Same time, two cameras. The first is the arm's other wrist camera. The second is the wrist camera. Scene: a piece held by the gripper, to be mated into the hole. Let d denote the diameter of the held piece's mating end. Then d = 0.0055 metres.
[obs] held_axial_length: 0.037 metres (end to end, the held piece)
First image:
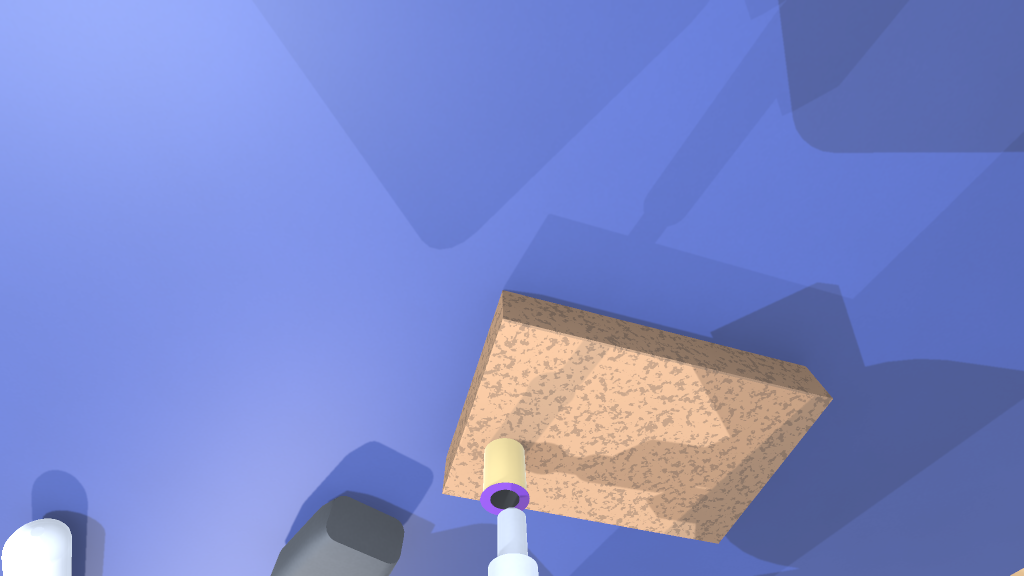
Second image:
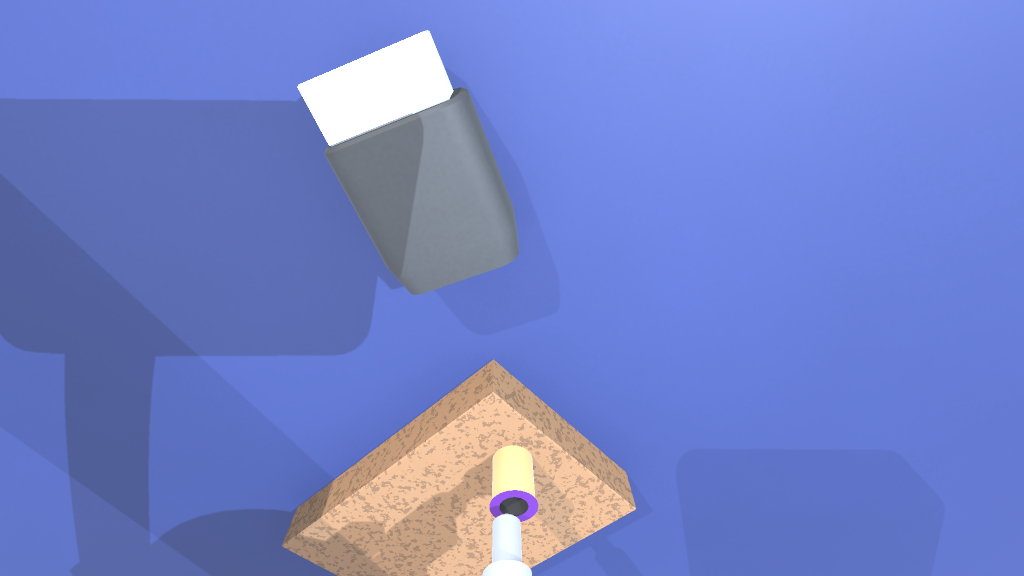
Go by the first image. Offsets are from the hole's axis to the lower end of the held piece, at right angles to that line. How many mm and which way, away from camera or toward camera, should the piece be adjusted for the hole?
1 mm toward the camera.
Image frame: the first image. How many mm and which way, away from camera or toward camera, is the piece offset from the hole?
1 mm away from the camera.
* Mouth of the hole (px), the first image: (504, 499)
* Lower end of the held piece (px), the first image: (511, 513)
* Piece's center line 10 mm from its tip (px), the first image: (512, 563)
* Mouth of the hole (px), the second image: (513, 506)
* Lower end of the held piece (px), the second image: (506, 519)
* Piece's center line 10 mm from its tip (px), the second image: (507, 569)
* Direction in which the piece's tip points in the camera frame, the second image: [-0.02, -0.49, 0.87]
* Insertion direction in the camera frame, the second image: [-0.02, -0.49, 0.87]
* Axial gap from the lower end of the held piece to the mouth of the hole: 0.3 cm
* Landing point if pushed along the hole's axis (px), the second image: (506, 508)
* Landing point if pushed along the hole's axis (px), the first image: (511, 502)
